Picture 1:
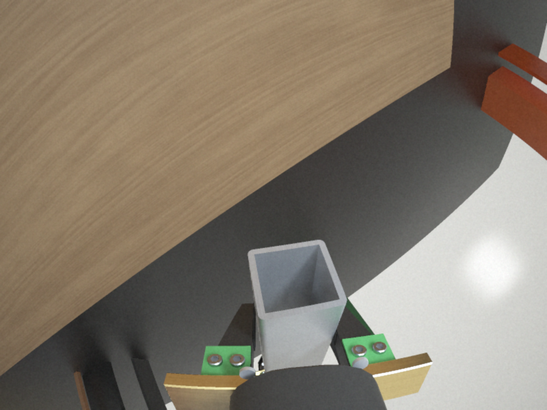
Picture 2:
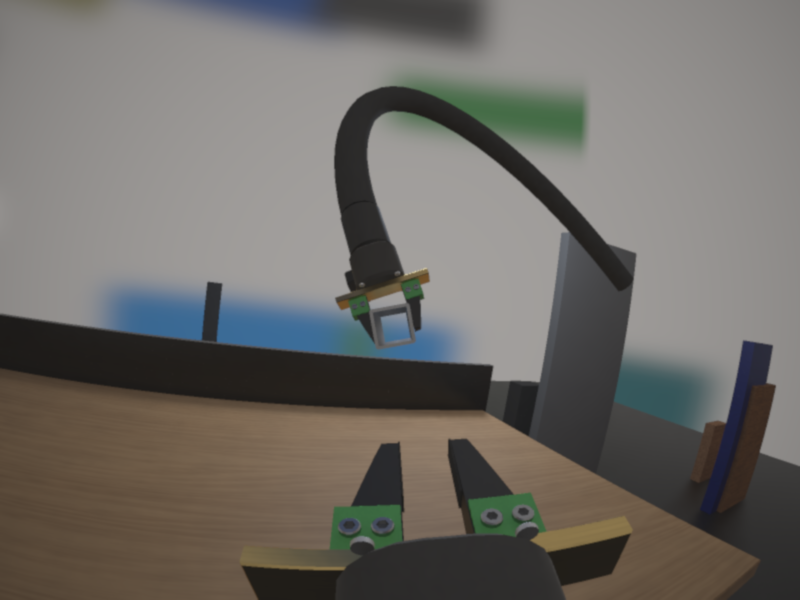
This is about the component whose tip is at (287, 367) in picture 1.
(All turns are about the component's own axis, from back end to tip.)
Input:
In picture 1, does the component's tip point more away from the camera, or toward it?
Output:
Away

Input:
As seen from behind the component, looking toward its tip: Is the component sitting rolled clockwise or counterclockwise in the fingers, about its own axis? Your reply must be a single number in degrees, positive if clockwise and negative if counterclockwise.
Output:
-8

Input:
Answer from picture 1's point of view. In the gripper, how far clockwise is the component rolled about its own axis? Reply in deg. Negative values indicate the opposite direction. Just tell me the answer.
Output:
-8

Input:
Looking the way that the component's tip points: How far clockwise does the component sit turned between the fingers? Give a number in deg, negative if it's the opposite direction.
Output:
-8
